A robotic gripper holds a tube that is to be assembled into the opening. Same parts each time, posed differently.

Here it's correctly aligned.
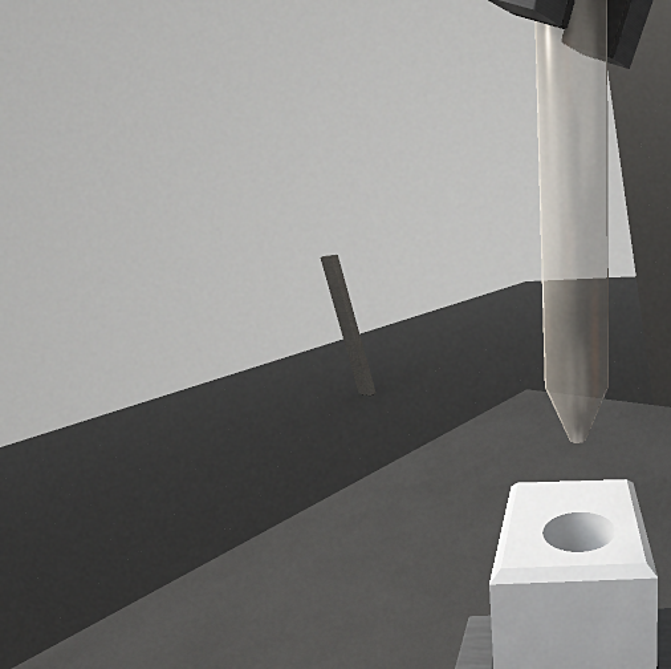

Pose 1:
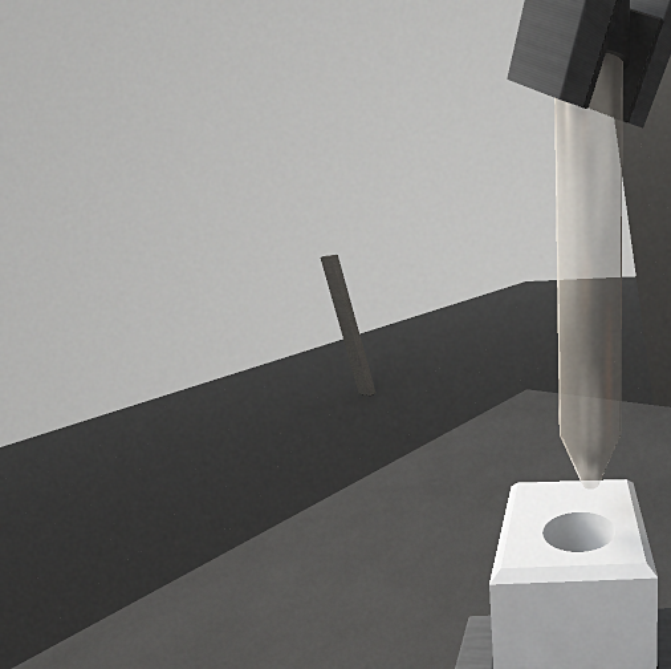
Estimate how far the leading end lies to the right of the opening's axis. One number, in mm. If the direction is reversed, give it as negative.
2.0
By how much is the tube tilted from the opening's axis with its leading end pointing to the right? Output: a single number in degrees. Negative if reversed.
-0.3
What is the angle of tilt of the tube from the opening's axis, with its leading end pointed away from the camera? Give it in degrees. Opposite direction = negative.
-1.9

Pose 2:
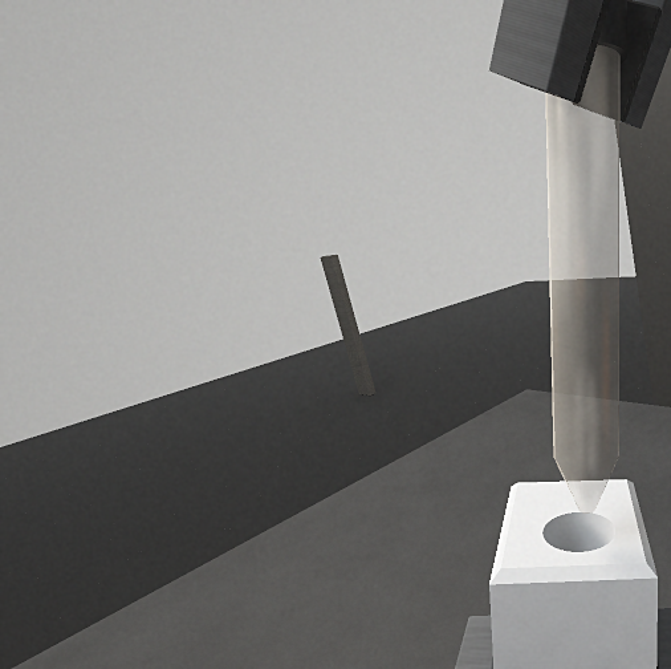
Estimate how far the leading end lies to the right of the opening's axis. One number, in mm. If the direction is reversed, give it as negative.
1.3
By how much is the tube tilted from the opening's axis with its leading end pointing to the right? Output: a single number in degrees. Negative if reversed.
-0.1
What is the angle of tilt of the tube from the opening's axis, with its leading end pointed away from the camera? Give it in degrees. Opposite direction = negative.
-0.5
